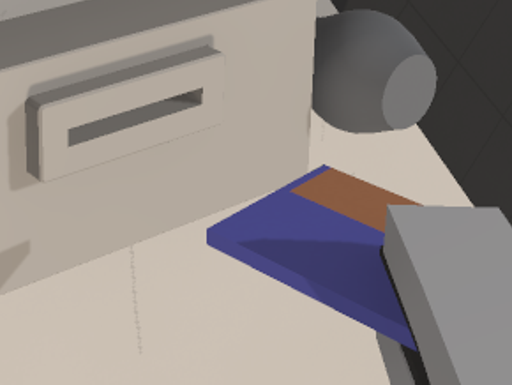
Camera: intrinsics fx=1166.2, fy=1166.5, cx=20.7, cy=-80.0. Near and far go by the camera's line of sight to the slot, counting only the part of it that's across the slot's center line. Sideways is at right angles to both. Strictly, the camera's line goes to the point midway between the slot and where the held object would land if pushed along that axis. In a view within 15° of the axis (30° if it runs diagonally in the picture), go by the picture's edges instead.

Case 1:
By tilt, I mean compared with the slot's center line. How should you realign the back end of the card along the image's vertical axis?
Tilt it down
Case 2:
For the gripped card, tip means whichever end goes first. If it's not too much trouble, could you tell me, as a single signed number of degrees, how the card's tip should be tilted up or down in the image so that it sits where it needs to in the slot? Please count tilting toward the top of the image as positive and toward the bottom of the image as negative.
+6°
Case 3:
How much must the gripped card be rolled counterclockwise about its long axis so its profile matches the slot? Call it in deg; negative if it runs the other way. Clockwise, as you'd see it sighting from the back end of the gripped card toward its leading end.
+1
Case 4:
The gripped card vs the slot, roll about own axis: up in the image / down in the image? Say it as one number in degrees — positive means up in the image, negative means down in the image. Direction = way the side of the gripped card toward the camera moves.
+1
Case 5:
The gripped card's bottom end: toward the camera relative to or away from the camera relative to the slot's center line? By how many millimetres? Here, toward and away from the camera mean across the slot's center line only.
Toward, 1 mm
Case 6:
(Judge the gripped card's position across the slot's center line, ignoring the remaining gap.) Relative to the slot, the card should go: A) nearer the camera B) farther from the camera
B
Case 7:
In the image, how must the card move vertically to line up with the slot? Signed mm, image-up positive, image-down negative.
+1 mm
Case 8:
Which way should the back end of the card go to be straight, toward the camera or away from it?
Toward the camera, by 8°.
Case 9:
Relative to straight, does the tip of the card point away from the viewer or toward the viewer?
toward
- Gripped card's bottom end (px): [266, 201]
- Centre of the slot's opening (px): [137, 116]
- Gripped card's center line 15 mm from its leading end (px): [371, 249]
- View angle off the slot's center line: 44°
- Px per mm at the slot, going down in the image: 6.8
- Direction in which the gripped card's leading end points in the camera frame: [-0.67, -0.20, 0.72]
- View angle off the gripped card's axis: 60°
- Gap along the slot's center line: 29 mm
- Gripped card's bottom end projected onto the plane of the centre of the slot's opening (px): [129, 119]
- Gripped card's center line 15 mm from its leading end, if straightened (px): [357, 256]
